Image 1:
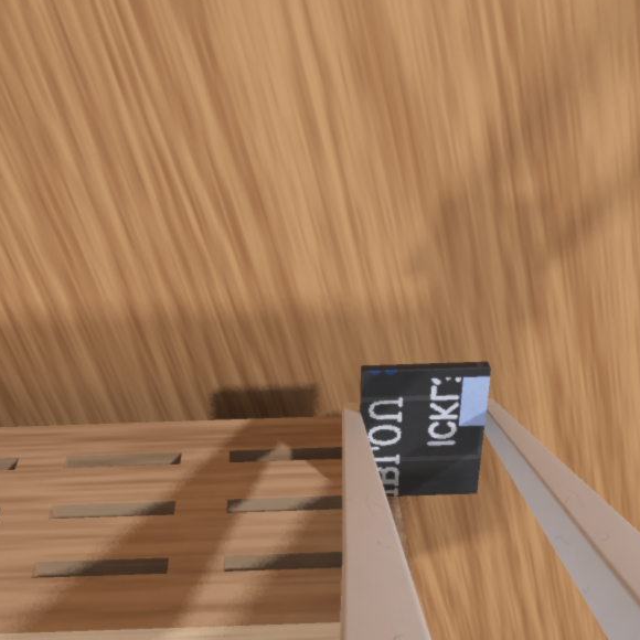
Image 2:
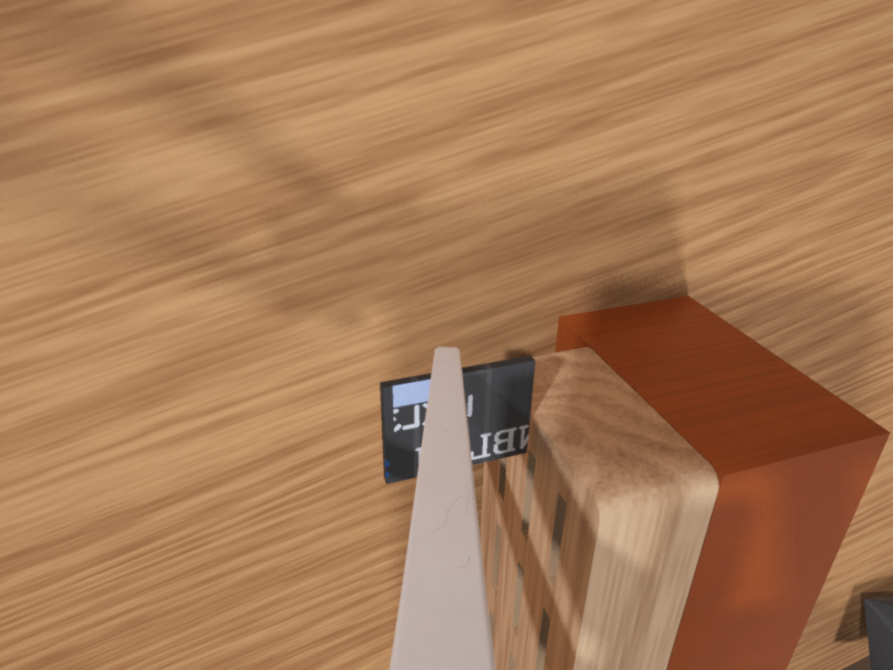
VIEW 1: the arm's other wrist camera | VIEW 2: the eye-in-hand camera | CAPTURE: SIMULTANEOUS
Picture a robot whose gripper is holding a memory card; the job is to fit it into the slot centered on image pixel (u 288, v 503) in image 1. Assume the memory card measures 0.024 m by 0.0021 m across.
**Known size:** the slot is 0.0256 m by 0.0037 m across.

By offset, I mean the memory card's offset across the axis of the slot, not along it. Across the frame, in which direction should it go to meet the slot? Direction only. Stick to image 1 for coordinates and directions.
left
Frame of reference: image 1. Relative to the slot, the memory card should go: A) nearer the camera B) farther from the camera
A
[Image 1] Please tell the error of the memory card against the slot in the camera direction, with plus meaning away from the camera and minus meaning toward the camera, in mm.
+3.1 mm
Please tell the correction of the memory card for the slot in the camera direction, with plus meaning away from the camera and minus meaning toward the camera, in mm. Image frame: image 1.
-3.1 mm
